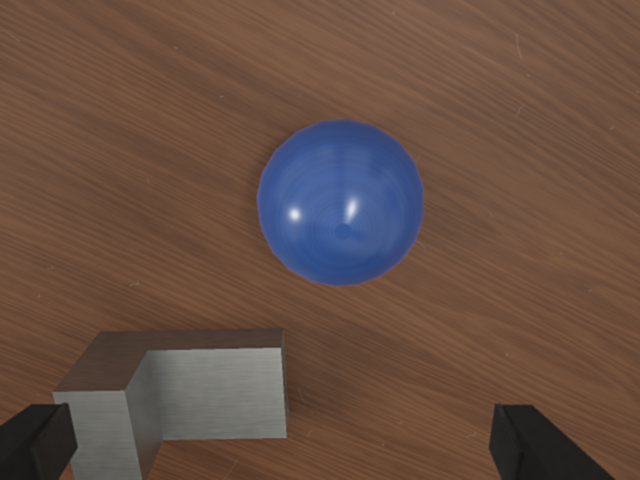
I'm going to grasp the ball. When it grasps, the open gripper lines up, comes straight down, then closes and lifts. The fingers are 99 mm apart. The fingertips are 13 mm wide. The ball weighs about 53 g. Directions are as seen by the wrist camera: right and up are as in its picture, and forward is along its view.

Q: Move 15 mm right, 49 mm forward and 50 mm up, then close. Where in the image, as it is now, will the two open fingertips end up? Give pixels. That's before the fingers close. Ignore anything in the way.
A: (190, 221) and (487, 221)

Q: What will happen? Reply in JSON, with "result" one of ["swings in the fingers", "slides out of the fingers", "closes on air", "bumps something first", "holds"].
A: {"result": "holds"}
